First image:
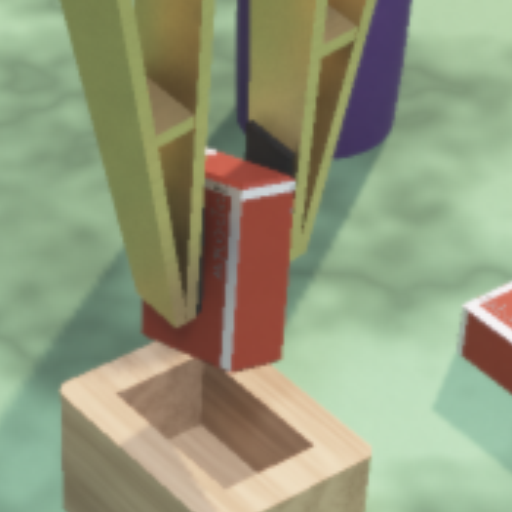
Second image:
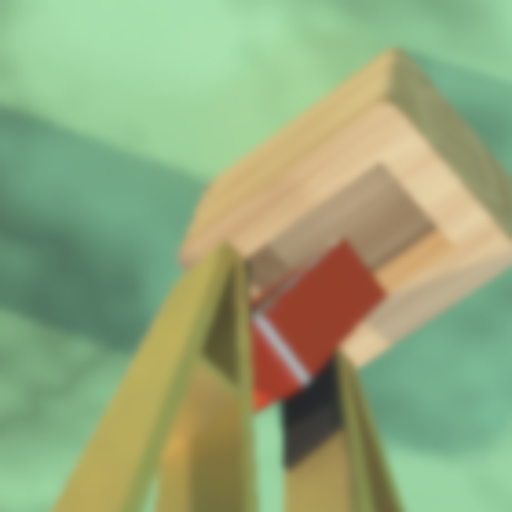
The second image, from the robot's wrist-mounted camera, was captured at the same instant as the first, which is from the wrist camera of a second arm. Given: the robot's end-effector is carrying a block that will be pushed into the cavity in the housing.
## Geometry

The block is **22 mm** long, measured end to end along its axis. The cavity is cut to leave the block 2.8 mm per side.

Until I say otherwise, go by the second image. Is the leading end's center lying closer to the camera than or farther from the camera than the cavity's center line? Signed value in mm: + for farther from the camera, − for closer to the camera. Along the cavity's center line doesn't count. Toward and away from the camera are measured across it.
1

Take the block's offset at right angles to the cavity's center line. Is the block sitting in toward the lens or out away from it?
out

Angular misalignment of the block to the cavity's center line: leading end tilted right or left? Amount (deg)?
19° right

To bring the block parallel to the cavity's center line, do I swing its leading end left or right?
Left

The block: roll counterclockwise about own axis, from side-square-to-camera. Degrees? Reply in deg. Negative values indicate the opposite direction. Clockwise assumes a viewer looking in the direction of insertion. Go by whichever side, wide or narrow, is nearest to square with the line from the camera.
-8

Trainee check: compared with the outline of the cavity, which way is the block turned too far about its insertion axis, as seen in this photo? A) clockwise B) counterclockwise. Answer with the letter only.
B

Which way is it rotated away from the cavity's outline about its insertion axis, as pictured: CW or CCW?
CCW
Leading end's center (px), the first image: (210, 350)
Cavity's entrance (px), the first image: (214, 419)
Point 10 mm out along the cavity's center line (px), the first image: (217, 352)
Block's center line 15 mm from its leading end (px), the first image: (217, 224)
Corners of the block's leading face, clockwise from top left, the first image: (147, 337), (191, 327), (275, 362), (230, 373)
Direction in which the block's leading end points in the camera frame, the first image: [-0.04, 0.88, 0.47]
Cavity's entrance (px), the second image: (344, 256)
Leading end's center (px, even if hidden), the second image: (317, 297)
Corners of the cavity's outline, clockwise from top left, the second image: (234, 265), (380, 159), (456, 247), (309, 348)
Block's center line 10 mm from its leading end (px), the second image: (276, 337)
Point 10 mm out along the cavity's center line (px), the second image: (336, 297)
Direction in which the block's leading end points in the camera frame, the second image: [0.46, -0.31, 0.83]
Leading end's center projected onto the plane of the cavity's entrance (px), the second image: (325, 261)
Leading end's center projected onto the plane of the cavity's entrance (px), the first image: (208, 407)
